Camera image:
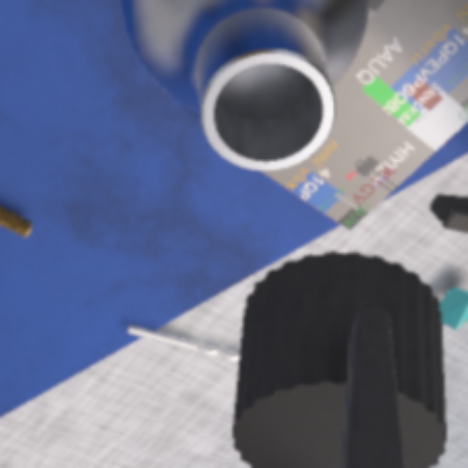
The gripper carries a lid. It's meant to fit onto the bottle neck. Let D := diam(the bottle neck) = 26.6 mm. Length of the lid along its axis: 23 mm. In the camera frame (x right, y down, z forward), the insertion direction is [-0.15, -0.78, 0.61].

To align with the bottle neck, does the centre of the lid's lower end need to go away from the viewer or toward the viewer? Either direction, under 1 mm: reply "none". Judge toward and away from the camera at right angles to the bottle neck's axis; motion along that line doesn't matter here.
none
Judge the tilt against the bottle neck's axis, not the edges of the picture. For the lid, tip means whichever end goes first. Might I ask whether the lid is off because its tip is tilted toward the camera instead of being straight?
Yes
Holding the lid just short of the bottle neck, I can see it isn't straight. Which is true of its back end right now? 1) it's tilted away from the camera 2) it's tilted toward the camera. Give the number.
1
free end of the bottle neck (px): (269, 114)
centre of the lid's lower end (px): (342, 319)
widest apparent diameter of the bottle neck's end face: 130 px
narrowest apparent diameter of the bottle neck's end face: 115 px
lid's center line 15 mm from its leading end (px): (340, 398)
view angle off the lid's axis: 51 degrees
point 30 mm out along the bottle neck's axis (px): (288, 211)
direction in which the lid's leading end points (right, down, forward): [0.03, -0.85, 0.52]
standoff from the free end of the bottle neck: 59 mm
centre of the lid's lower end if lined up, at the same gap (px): (310, 327)
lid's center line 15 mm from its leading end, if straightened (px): (358, 390)
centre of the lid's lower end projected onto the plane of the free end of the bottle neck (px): (294, 107)
